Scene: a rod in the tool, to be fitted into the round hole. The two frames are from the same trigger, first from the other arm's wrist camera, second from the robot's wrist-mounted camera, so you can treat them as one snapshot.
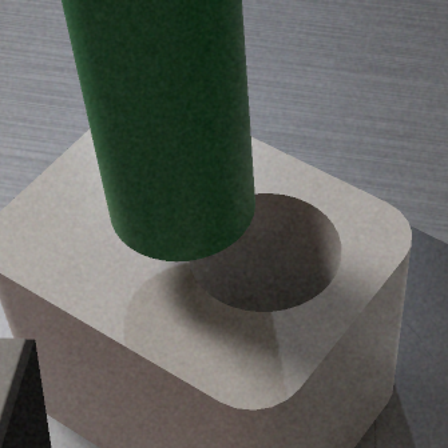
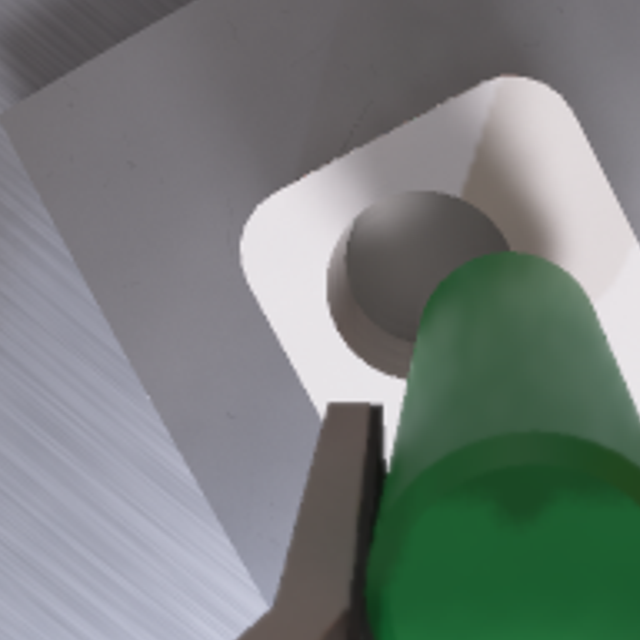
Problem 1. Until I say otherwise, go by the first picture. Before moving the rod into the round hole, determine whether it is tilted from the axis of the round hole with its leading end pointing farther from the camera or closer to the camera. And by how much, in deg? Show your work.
Leading end at (183, 212)
30 mm back along its center line: (165, 85)
If it were straight, that would be at (167, 87)
The difference has a component of 1.5 px farther from the camera
At about 4.33 px/mm, that's 1.5 / 4.33 = 0.3 mm
Its tail end leans asin(0.3 / 30) = 1° that way, so its leading end points closer to the camera
So: 1 degree closer

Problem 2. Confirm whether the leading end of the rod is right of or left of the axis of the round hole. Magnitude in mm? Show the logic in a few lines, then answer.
Leading end at (183, 212), round hole at (265, 250)
Gap along the axis ≈ 11.8 mm
Pushed straight in, it lands at (188, 254)
Its miss has a component of 76.1 px left
Scale that way ≈ 5.29 px/mm
Offset = 76.1 / 5.29 = 14.4 mm
So: 14.4 mm left
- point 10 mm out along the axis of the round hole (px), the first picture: (263, 215)
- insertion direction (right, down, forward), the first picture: [0.02, 0.56, 0.83]
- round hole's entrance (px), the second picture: (421, 286)
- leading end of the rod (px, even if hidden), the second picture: (509, 340)
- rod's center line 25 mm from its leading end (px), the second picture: (512, 377)
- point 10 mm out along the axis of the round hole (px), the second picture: (418, 296)
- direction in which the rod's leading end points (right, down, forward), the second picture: [-0.01, -0.24, 0.97]
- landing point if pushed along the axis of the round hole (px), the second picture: (508, 326)
